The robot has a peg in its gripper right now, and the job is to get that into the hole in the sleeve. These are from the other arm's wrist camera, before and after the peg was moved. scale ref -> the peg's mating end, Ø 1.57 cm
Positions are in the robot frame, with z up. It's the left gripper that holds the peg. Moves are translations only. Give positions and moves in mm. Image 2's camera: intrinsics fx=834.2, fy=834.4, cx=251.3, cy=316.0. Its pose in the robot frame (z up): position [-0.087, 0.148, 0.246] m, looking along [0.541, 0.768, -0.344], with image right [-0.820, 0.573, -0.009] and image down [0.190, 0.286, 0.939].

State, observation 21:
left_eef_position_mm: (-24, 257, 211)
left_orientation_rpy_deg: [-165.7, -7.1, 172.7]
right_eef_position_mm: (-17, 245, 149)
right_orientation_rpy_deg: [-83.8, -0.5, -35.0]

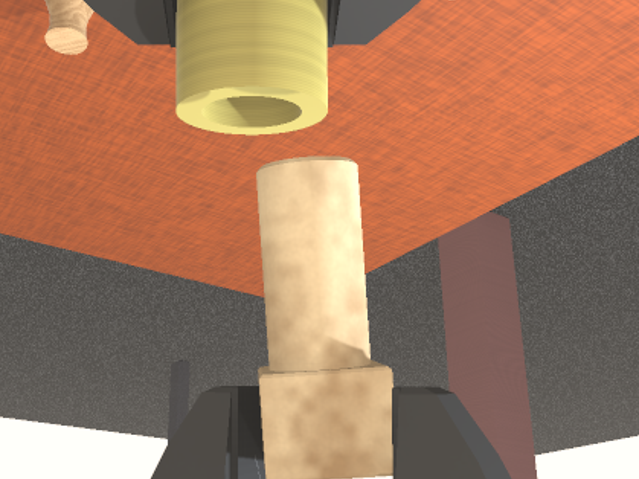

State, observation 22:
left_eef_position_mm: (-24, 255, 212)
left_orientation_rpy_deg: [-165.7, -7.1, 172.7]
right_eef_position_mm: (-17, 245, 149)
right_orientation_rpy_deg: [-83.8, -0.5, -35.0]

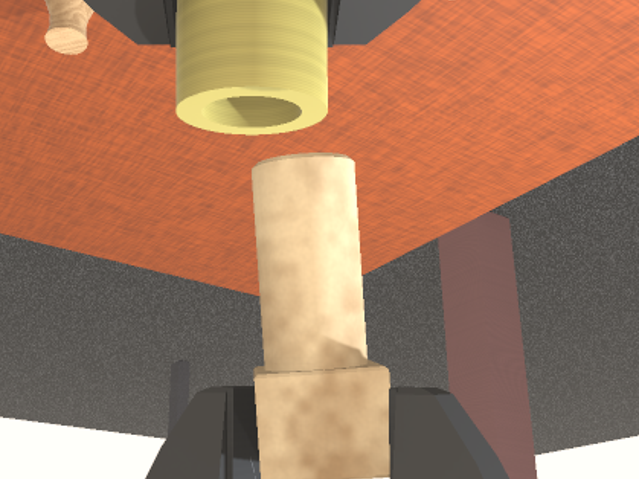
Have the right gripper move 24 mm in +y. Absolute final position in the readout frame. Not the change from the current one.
(-17, 269, 149)
